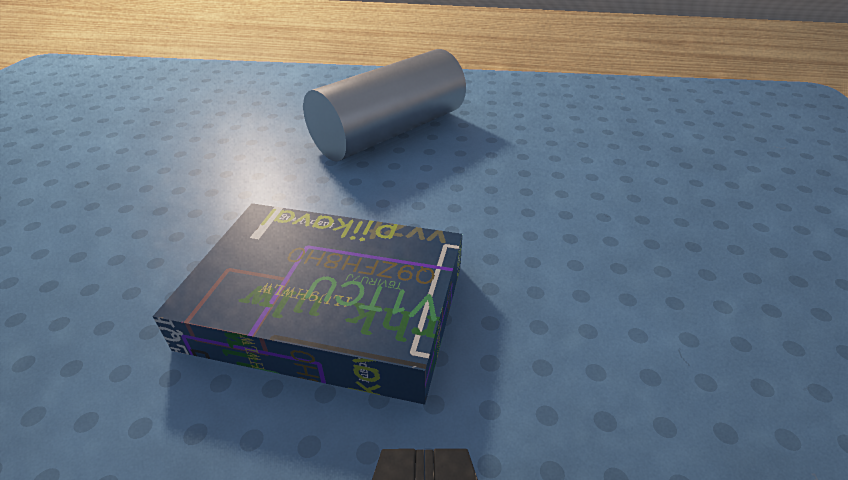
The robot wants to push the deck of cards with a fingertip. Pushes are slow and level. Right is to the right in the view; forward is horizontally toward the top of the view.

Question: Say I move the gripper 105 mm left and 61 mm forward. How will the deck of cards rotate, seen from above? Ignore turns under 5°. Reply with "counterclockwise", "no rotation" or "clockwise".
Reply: clockwise
